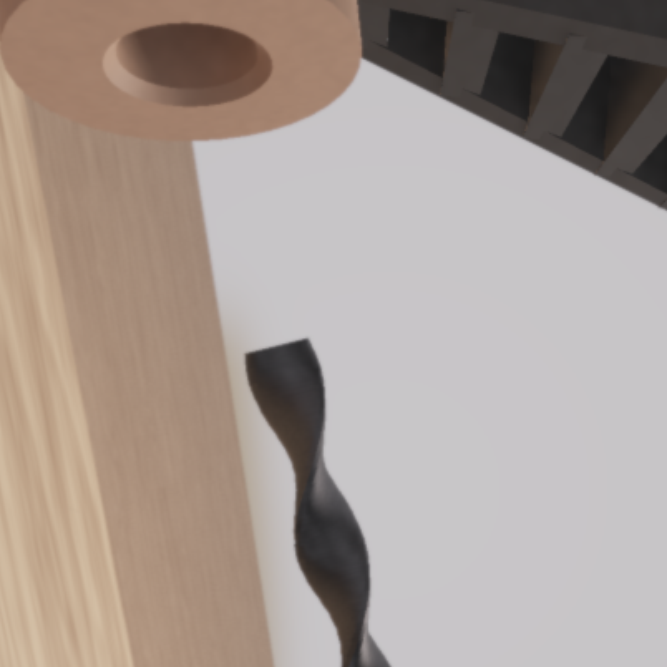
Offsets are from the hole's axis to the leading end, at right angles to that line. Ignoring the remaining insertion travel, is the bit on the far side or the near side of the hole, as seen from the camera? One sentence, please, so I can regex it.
It is on the far side.

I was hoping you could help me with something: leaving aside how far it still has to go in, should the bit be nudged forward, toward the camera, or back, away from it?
forward

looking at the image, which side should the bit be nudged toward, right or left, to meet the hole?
left

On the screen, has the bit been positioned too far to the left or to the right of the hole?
It has been positioned too far to the right.

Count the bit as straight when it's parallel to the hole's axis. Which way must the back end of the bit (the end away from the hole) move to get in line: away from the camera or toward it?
Toward it

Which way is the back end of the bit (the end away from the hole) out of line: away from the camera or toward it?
Away from the camera

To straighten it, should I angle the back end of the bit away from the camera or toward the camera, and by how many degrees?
Toward the camera, 9.9 degrees

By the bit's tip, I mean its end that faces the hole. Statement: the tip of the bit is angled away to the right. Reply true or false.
false
